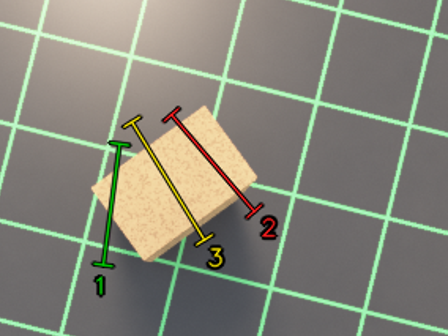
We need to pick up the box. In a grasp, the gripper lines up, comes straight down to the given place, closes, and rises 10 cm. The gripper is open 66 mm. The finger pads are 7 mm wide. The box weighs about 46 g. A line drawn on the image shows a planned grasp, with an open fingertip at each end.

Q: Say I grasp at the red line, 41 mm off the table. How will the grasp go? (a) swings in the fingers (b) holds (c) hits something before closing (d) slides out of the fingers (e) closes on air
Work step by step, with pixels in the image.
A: Open fingertips: (171, 114) and (254, 211)
Way in: clear.
The fingers overlap it by 29 mm from their tips.
Width at the pads: 41 mm
Once gripped, the pads press on it head-on.
Weight: about 46 g
Center of mass: (174, 194), 25 mm horizontally from the middle of where it's gripped
The pads can hold that.
Answer: b
